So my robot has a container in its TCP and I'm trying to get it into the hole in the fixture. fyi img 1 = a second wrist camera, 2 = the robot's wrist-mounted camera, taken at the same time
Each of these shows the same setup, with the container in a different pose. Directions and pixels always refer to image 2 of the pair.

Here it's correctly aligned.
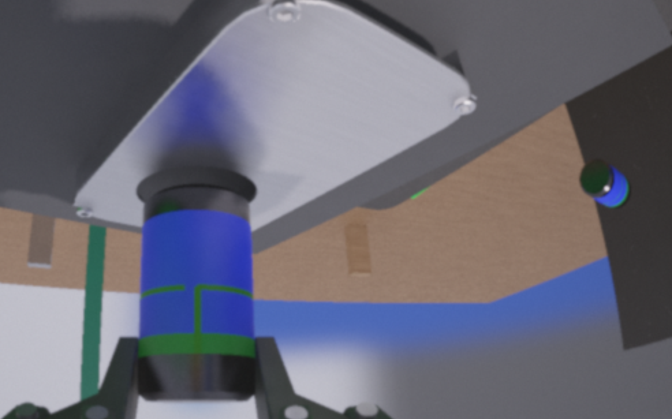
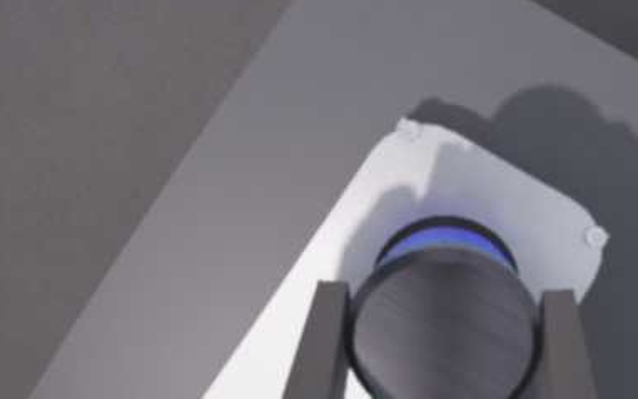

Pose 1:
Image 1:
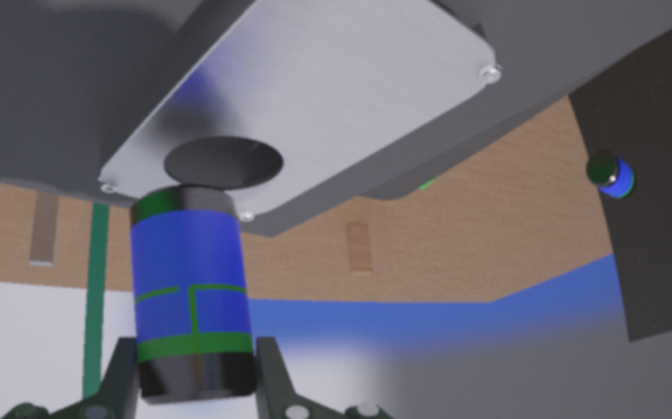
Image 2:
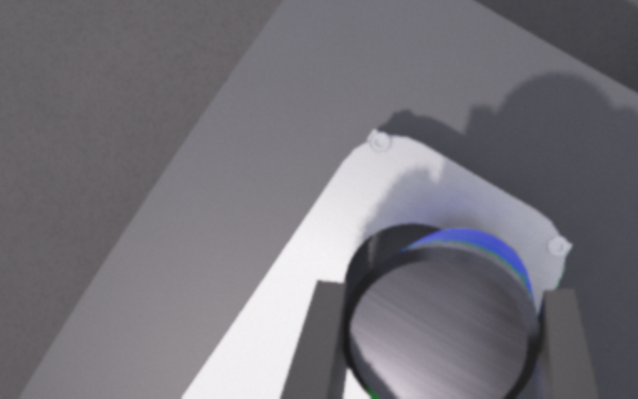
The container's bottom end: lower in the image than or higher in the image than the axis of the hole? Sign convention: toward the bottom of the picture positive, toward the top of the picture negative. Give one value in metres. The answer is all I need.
-0.0022
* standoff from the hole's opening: 0.0105 m

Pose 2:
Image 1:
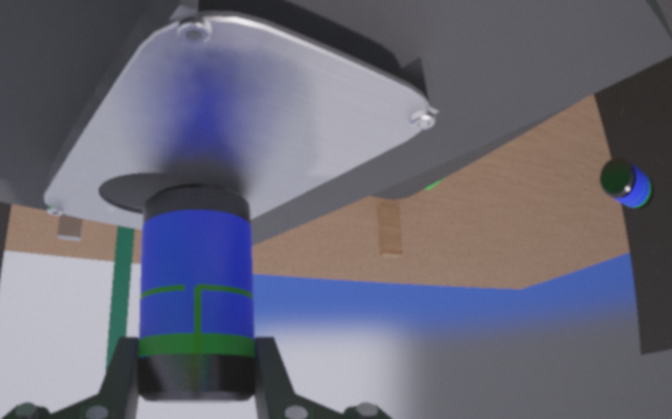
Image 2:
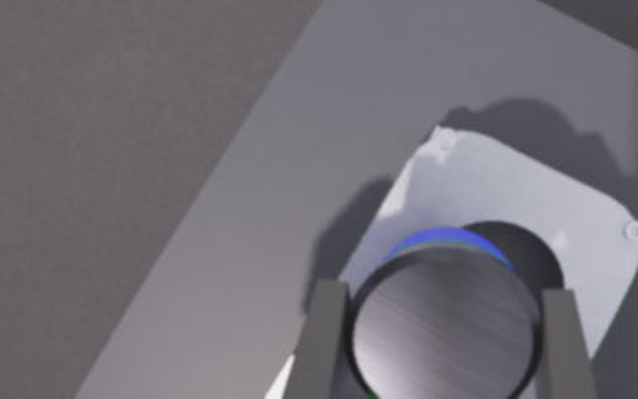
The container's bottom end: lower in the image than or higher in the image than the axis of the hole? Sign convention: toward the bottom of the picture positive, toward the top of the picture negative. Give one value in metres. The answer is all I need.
-0.0012
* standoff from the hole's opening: 0.0011 m
